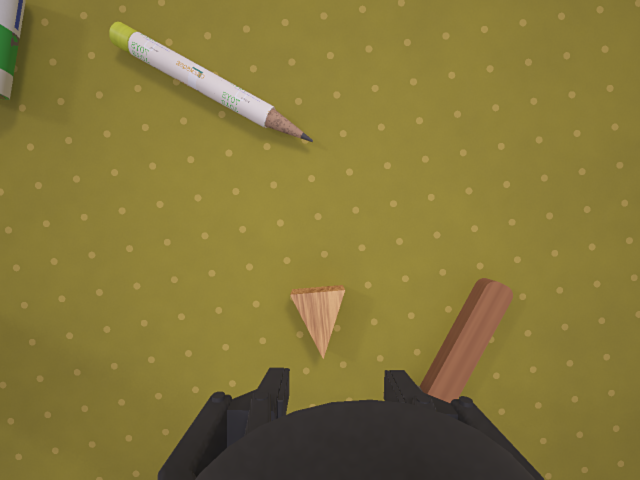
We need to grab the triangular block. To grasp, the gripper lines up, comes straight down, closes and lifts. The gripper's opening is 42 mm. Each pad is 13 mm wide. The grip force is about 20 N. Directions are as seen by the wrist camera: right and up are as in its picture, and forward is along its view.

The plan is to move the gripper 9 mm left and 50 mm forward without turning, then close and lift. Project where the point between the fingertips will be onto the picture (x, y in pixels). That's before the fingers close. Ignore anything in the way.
(317, 344)

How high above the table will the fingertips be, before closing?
10 mm

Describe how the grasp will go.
It's held firmly, and lifts cleanly.

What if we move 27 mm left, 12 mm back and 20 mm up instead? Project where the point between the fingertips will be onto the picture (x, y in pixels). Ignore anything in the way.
(272, 347)

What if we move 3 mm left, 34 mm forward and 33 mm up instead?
(327, 294)
